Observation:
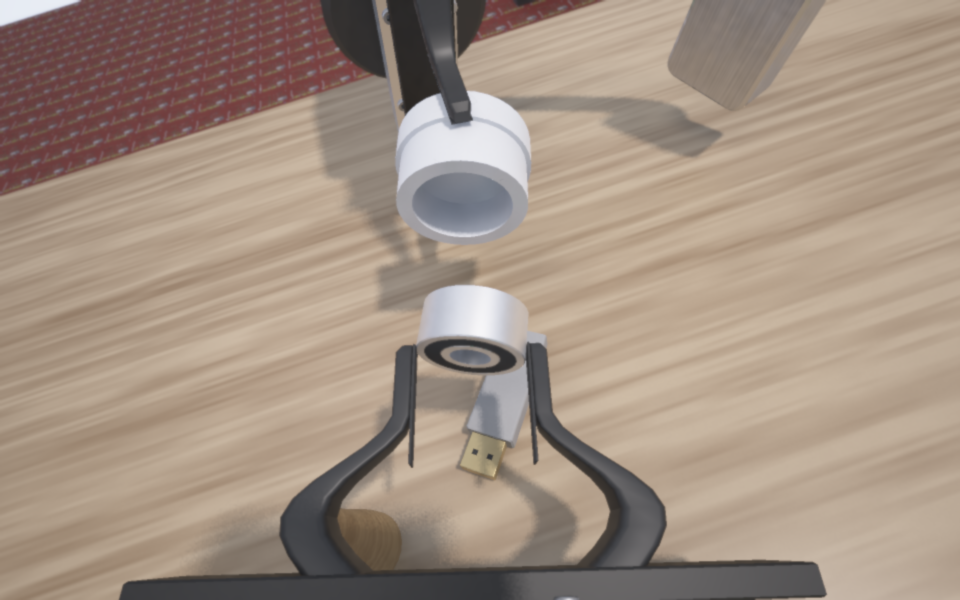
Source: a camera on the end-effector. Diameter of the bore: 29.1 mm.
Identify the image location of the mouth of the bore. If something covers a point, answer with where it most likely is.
(462, 207)
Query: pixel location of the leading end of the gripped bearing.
(476, 311)
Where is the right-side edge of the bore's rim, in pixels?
(512, 208)
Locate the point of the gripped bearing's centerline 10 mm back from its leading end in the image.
(471, 345)
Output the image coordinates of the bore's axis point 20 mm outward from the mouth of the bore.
(460, 266)
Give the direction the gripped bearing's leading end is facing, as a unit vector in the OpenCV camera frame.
[0.11, -0.88, 0.46]
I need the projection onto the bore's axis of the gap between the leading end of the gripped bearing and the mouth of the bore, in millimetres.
30.4 mm
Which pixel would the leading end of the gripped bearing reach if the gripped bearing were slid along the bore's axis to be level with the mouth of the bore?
(476, 220)
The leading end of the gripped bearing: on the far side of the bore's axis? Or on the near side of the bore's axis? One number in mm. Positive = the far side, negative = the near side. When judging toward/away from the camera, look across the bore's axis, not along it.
5.8
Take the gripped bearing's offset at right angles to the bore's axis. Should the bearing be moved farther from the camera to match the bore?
No
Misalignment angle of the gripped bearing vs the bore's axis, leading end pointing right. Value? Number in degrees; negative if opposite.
5.9
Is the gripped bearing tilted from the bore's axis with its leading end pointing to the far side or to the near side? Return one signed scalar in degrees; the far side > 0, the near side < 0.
-0.4
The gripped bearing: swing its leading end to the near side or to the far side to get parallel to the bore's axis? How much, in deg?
far side, 0.4°
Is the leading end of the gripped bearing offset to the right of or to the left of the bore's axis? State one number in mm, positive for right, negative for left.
4.3
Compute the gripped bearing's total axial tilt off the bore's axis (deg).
5.9°
